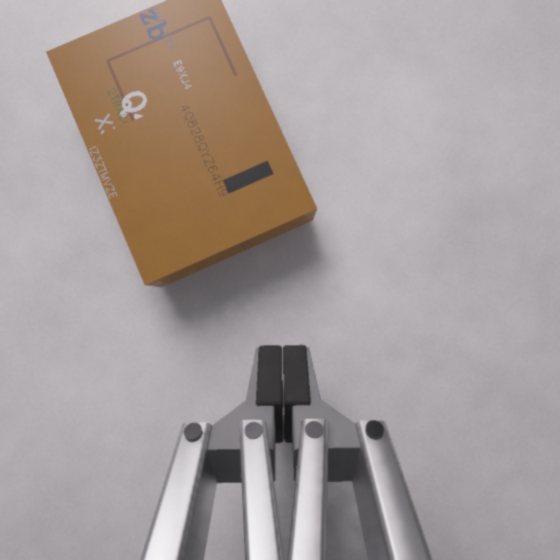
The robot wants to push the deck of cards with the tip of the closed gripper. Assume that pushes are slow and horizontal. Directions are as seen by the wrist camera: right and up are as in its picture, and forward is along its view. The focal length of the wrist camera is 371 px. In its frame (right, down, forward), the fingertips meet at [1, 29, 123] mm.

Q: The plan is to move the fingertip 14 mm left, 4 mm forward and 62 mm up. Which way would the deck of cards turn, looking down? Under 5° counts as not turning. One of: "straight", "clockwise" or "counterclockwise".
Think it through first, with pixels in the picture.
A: The push goes from [282, 366] to [242, 181].
In the picture, it goes mostly up.
The center of mass is at [186, 140]. Projected to the push's height, it's at [183, 136].
The push's line passes right of the center of mass.
Pushing up, right of the center of mass, turns it counterclockwise.
Answer: counterclockwise
